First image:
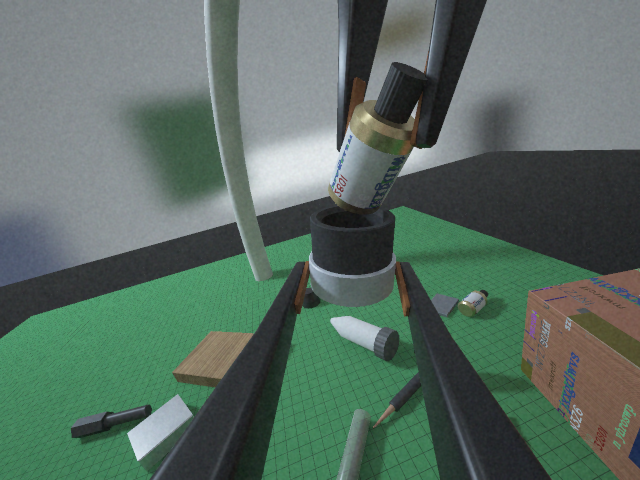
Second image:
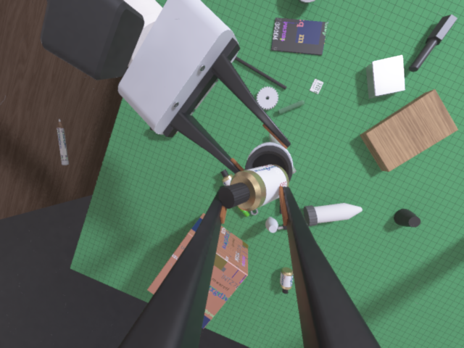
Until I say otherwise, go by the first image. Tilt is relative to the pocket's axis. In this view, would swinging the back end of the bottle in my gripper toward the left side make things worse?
No
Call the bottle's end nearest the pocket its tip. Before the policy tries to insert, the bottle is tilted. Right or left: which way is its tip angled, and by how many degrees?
Left, 19.4 degrees
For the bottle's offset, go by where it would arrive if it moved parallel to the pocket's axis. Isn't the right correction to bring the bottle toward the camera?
Yes
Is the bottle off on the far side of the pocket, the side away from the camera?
Yes
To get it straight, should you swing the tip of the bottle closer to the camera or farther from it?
closer
